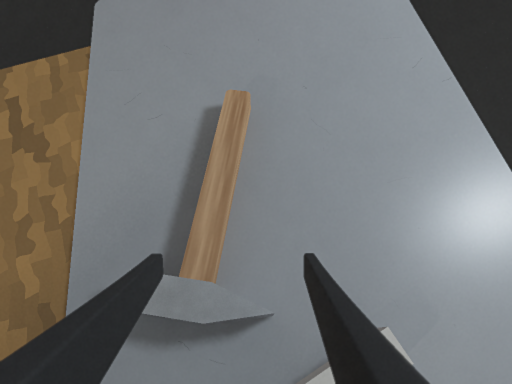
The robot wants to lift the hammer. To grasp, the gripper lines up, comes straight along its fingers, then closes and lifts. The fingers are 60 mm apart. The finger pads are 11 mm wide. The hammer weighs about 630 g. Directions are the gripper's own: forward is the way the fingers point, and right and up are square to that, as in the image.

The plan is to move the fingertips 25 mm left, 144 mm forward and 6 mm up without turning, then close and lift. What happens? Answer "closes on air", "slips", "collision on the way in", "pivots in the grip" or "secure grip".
pivots in the grip

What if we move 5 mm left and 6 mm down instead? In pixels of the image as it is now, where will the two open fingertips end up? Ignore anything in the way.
(151, 277) and (290, 277)

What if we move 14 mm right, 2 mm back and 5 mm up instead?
(195, 254) and (338, 254)

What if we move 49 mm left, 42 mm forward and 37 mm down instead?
(102, 296) and (206, 296)

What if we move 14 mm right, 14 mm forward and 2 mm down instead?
(201, 256) and (328, 256)

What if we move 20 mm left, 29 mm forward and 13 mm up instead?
(139, 219) and (256, 219)

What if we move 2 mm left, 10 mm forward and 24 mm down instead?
(167, 304) and (294, 304)

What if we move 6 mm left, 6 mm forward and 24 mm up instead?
(149, 206) and (287, 206)

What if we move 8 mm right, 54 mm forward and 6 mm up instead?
(203, 218) and (303, 218)
